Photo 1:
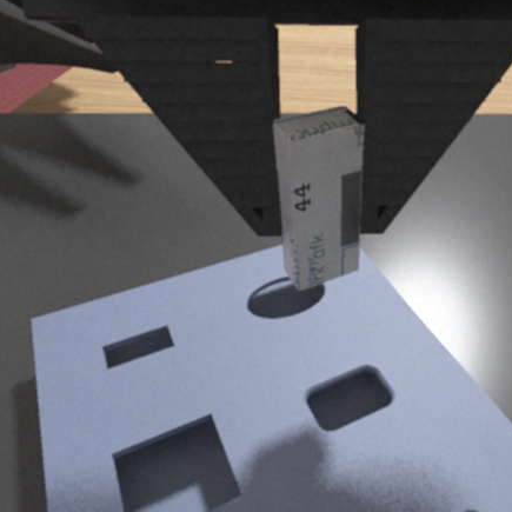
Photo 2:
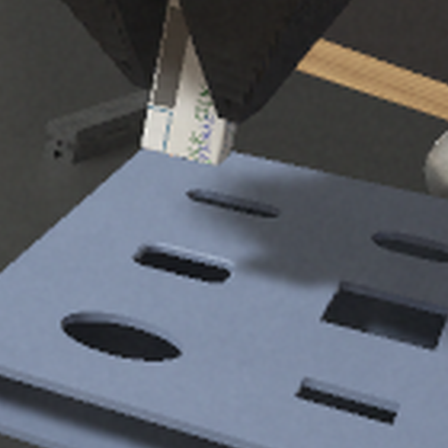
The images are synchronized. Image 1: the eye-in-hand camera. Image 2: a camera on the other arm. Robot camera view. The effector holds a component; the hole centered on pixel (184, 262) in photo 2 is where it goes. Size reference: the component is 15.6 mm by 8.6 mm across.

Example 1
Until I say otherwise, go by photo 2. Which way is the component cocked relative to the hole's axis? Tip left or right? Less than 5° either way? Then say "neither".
neither
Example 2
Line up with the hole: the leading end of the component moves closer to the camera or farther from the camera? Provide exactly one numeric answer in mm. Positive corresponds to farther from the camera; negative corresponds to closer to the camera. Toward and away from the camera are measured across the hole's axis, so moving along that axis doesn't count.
+14.4
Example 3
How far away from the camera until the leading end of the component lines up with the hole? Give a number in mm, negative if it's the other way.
+14.4
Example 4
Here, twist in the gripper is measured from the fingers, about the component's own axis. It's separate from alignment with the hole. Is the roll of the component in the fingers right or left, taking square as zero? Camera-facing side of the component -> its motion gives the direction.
Right
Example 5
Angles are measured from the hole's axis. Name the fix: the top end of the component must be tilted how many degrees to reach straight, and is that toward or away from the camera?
2 degrees toward the camera
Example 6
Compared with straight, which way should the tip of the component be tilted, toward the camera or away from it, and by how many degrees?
Away from the camera, 2°
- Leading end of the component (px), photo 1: (321, 269)
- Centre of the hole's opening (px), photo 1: (349, 396)
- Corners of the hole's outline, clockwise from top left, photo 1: (301, 393), (371, 363), (397, 400), (324, 434)
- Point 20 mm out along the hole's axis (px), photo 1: (350, 340)
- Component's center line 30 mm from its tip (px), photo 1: (319, 156)
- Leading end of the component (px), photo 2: (185, 151)
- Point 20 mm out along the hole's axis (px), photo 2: (200, 173)
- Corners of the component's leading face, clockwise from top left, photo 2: (139, 147), (153, 136), (230, 155), (219, 166)
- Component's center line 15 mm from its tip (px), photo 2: (200, 75)
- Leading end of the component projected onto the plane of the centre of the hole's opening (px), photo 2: (161, 287)
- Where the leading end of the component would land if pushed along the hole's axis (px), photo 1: (323, 354)
